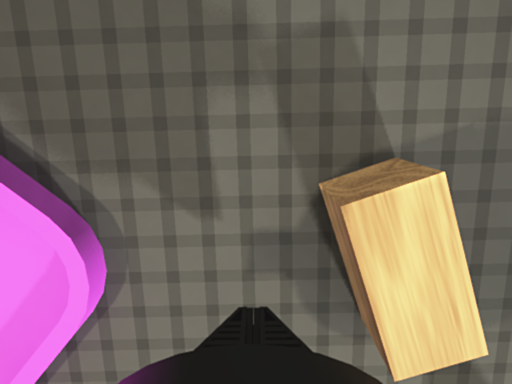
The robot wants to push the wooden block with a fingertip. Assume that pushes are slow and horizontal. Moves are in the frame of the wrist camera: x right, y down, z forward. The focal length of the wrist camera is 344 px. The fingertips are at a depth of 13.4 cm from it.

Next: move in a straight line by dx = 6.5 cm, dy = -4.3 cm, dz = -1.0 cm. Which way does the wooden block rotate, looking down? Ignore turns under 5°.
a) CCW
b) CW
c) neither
b
